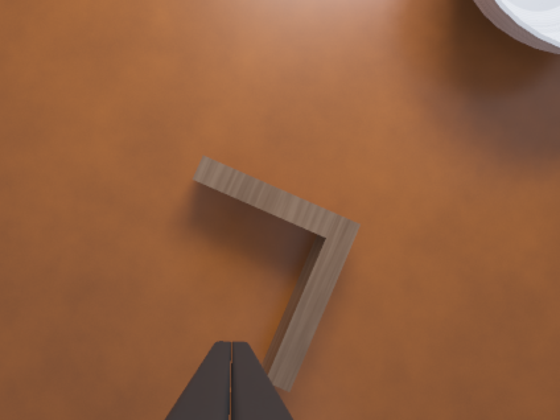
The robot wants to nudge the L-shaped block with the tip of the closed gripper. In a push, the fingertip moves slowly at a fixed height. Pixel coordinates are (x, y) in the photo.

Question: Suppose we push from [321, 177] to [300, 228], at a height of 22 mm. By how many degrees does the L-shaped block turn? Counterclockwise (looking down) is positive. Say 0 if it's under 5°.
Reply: 0
